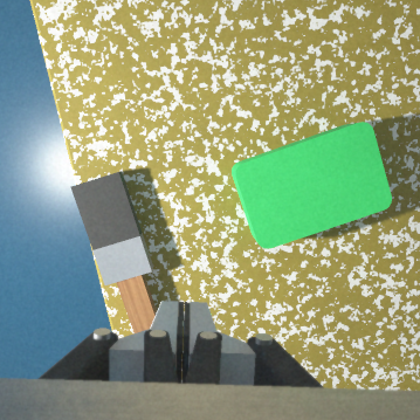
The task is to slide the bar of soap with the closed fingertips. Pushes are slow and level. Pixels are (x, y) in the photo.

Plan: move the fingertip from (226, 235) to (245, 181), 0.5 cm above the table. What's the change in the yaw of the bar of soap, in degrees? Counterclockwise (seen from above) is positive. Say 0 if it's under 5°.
-22
